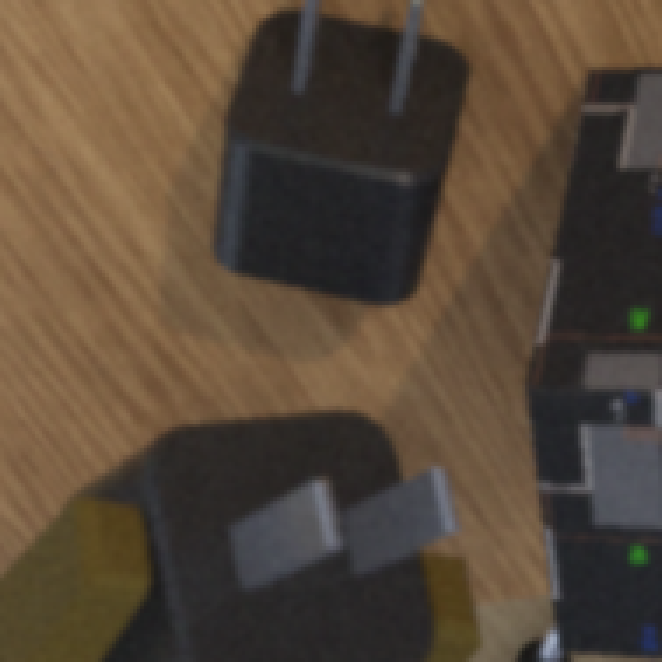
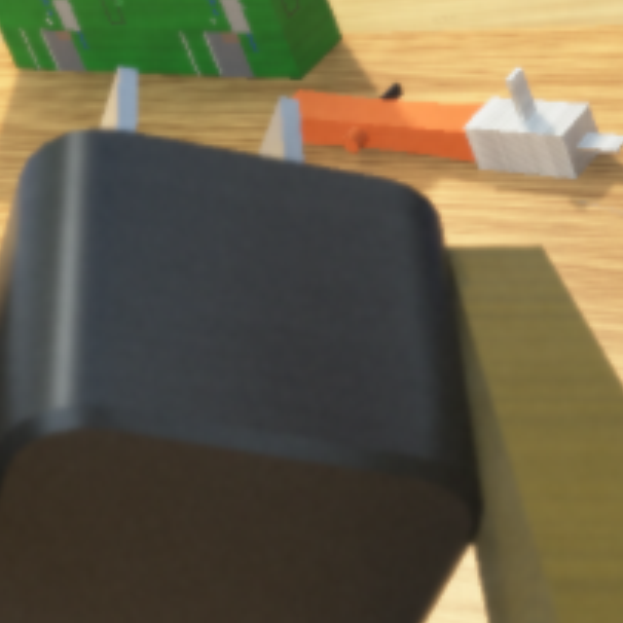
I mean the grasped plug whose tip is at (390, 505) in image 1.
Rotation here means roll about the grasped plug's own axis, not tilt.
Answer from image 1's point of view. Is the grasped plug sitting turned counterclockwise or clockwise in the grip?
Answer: Counterclockwise

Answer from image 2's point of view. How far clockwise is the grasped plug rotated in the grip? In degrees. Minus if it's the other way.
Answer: 15

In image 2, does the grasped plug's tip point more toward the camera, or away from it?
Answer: Away

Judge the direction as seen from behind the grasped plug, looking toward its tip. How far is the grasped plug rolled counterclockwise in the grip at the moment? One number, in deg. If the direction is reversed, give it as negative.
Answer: -15
